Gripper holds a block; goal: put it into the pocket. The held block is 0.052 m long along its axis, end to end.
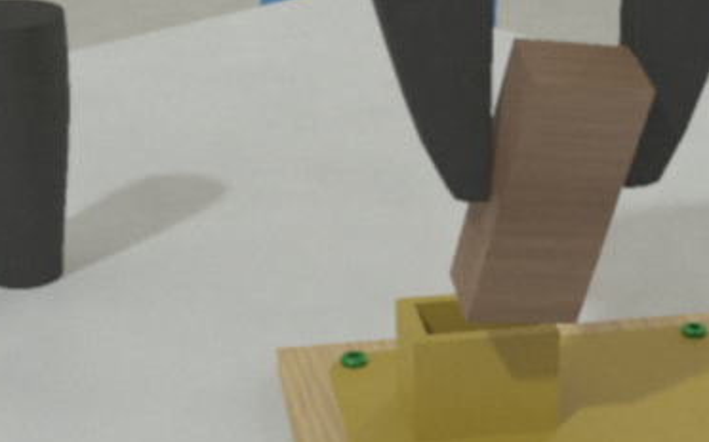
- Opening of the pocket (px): [476, 314]
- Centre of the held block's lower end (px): [512, 299]
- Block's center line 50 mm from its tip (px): [581, 74]
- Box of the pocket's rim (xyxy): [413, 294, 540, 335]
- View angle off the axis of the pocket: 65°
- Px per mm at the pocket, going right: 5.1
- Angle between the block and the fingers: 18°
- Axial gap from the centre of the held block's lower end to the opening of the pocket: 10.7 mm
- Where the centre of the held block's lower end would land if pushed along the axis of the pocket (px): [511, 350]
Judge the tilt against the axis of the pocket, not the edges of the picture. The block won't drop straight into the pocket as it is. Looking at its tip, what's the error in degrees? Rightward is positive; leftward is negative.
-13°
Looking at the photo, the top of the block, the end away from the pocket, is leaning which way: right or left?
right
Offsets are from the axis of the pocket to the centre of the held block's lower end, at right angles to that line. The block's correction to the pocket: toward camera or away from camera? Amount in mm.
Away from camera, 16.1 mm.
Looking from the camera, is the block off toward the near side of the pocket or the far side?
Near side
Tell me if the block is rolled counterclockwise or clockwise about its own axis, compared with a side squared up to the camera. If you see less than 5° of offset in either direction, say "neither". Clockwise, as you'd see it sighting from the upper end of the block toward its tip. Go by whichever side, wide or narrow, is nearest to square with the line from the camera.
Counterclockwise
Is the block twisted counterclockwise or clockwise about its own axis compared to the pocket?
Counterclockwise
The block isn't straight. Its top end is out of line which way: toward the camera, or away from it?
toward
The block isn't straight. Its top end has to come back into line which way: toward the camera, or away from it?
away
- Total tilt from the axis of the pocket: 18°
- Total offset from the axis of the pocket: 17.5 mm
